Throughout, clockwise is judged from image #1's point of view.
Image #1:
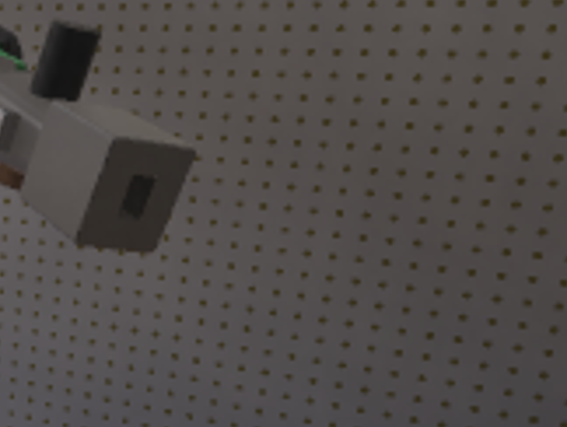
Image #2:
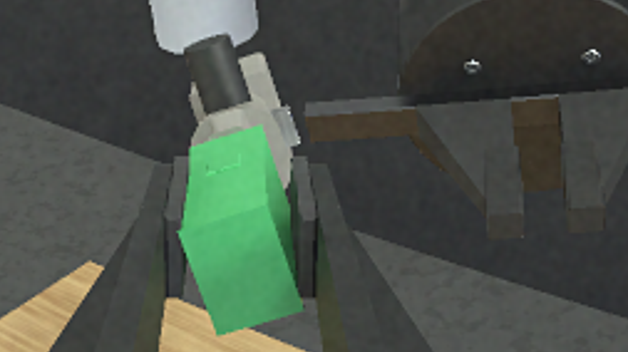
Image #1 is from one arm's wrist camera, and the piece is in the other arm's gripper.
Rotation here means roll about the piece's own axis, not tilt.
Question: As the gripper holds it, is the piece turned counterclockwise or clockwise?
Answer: Clockwise

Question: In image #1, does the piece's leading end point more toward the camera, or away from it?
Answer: Toward

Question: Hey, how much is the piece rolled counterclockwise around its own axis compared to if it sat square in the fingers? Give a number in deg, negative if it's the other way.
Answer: -18
